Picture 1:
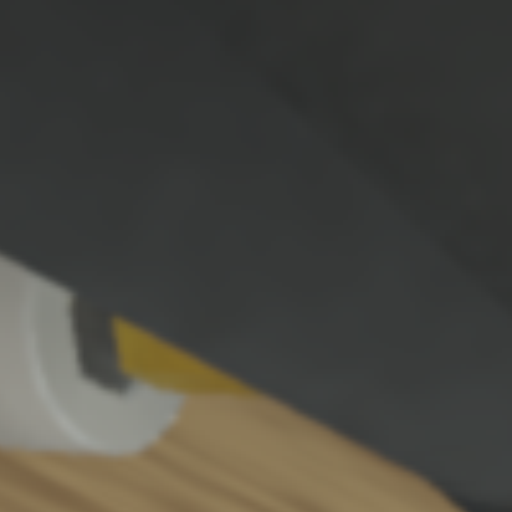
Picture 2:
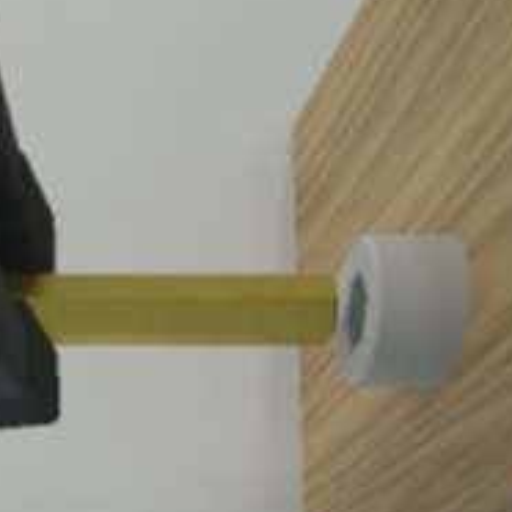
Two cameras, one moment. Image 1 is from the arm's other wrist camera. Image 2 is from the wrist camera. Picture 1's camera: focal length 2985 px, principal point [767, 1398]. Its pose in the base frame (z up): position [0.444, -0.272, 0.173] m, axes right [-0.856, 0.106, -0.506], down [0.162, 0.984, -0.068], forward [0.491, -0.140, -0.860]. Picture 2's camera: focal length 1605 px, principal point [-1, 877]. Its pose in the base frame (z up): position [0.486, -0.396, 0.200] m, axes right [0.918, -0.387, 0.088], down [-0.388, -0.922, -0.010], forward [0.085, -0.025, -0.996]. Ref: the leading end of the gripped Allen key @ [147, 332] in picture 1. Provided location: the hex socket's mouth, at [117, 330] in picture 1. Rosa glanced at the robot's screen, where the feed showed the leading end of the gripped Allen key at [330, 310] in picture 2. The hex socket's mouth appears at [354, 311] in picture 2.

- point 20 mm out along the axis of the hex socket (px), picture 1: [377, 339]
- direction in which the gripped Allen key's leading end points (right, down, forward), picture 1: [-0.84, -0.20, 0.51]
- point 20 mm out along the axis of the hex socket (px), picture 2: [156, 310]
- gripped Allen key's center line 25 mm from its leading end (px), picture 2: [80, 310]
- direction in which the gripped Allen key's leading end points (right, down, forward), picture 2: [1.00, -0.03, 0.09]
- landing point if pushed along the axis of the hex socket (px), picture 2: [355, 310]
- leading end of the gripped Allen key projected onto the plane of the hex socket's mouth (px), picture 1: [116, 331]
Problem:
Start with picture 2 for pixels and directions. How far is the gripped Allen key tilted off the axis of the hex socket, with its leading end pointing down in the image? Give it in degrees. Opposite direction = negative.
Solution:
0
